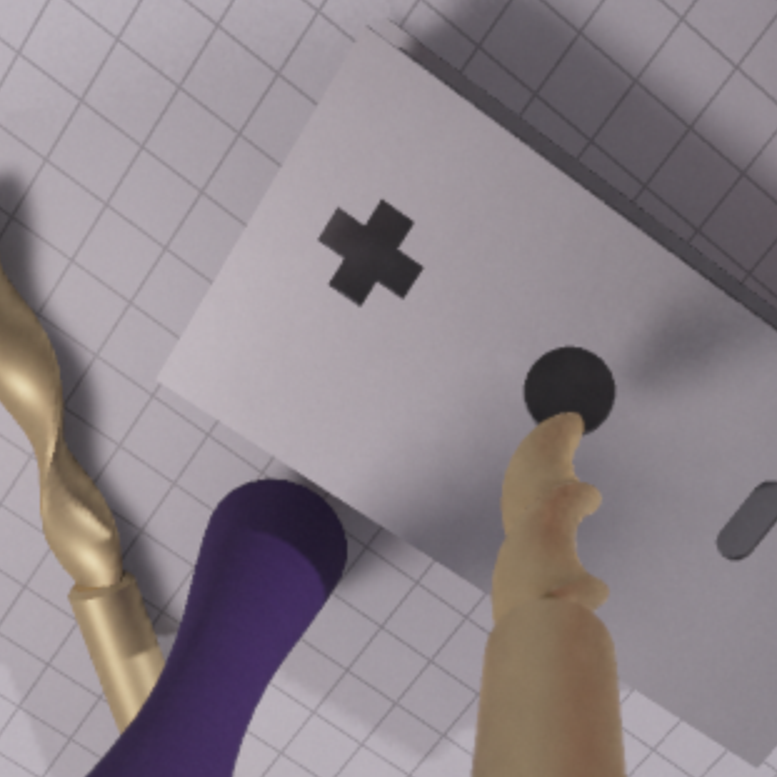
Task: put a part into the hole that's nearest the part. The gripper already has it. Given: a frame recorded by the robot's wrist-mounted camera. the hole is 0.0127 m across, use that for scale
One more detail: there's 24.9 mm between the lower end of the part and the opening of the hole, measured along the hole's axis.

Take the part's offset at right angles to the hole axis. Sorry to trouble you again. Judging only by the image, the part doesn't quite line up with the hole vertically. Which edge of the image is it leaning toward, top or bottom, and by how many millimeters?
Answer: Bottom, 0.7 mm
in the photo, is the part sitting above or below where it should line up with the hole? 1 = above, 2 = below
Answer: 2
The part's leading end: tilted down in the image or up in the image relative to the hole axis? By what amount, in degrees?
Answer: 0.5 degrees down
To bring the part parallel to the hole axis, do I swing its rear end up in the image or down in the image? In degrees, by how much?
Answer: 0.5 degrees down
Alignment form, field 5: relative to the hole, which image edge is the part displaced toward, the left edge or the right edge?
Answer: Left edge
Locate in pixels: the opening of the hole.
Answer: [569, 392]
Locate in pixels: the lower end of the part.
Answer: [551, 450]
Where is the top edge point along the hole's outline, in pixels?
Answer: [569, 346]
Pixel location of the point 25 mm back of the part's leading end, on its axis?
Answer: [551, 516]
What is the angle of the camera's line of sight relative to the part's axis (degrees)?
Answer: 16.2
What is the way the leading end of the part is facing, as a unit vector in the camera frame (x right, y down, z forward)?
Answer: [0.01, -0.44, 0.90]
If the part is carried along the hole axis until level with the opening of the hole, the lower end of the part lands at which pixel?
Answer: [551, 397]
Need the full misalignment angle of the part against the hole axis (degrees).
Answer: 0.6
